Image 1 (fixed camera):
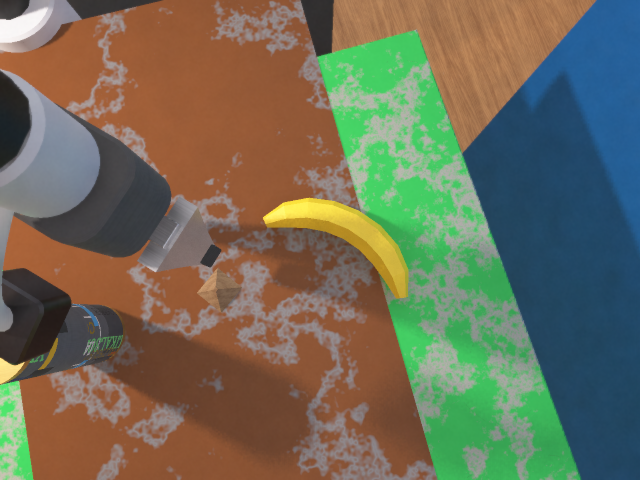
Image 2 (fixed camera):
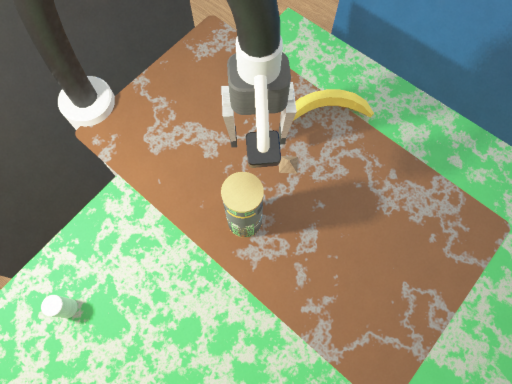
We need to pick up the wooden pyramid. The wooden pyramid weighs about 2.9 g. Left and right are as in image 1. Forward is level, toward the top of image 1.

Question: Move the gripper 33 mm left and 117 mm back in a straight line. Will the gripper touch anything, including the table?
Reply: Yes.
